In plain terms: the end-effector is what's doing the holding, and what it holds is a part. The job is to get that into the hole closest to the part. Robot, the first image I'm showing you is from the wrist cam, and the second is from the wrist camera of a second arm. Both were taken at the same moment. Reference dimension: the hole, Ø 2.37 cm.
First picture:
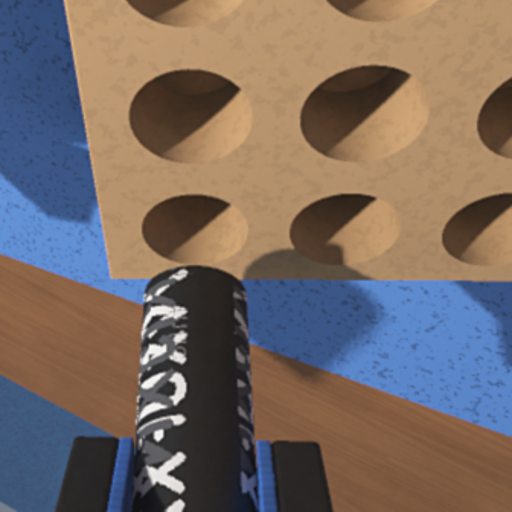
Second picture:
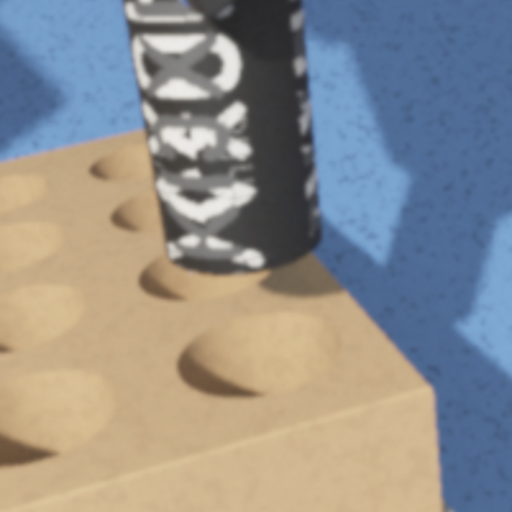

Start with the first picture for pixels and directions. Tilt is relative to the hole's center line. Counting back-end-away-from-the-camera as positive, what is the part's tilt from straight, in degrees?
2.7 degrees
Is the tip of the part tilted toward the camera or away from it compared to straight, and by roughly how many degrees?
Toward the camera, 2.7°
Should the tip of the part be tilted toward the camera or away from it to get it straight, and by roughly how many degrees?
Away from the camera, 2.7°
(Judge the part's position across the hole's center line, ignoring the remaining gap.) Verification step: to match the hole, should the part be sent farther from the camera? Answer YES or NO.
NO
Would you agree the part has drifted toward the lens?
No
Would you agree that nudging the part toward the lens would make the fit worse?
No
